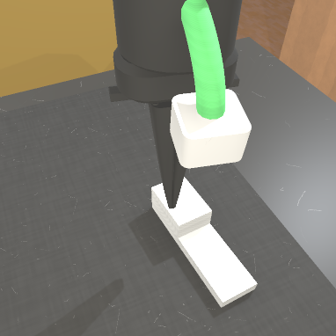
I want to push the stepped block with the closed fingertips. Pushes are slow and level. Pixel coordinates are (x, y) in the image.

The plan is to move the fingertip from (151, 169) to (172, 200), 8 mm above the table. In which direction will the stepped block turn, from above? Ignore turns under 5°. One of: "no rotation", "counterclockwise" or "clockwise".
no rotation

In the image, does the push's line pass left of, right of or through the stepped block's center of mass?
Through it

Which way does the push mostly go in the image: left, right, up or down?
down
